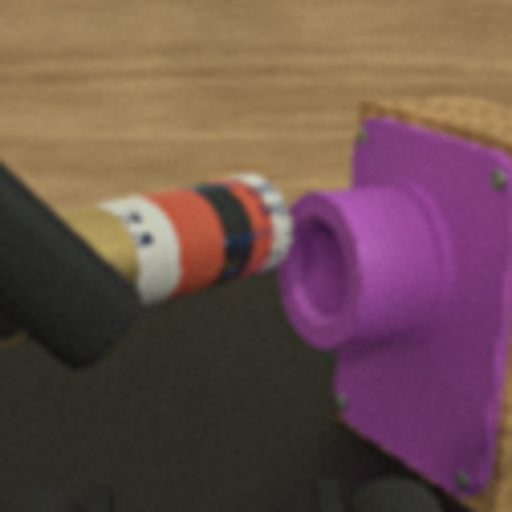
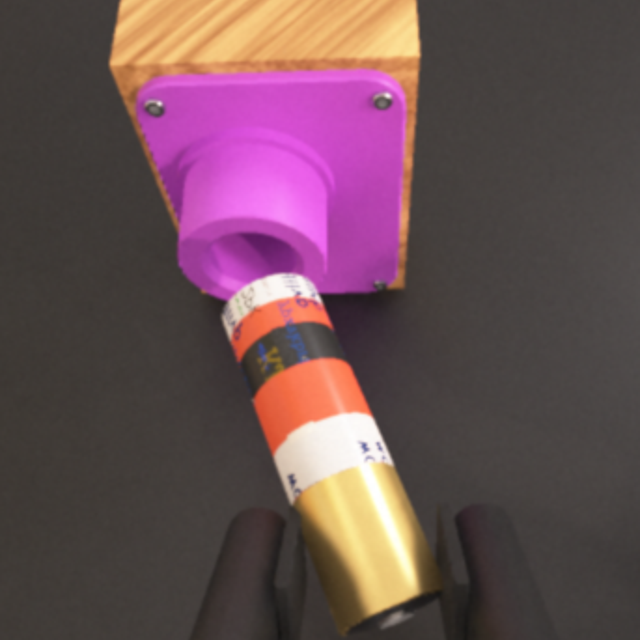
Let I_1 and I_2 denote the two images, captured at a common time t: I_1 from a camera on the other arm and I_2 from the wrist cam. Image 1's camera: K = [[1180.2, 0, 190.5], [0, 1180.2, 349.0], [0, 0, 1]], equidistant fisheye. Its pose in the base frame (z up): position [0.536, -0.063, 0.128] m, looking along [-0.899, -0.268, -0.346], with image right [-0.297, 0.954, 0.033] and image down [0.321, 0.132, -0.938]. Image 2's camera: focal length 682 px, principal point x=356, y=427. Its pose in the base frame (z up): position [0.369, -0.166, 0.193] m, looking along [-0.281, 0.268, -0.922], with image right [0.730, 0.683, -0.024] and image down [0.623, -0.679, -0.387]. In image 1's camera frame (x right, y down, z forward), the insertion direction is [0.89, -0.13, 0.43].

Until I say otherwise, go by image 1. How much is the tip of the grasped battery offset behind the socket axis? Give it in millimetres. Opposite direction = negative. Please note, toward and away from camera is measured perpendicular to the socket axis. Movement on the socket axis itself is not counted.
-11.2
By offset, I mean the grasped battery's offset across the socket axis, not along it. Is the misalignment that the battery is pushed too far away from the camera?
No
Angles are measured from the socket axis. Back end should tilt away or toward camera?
away
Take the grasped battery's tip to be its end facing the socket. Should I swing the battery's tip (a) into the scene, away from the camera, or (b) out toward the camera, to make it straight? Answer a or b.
b
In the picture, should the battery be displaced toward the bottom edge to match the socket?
Yes
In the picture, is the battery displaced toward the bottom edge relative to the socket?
No
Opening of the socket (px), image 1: x=316, y=271
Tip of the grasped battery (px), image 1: x=253, y=223
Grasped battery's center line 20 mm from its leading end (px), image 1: x=190, y=238
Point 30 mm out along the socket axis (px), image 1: x=201, y=284
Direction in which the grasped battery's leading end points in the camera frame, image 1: [0.68, -0.23, 0.70]
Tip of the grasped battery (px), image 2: x=269, y=305
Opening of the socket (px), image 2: x=253, y=265
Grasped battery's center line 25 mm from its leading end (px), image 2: x=309, y=402
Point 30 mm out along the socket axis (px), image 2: x=247, y=372
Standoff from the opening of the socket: 21.6 mm
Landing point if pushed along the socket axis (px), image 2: x=273, y=225
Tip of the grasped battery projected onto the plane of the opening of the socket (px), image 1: x=337, y=215
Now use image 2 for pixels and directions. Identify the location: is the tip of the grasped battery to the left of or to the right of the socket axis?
Right
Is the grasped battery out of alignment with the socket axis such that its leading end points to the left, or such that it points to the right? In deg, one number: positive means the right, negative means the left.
-20
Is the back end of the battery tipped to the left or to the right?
right
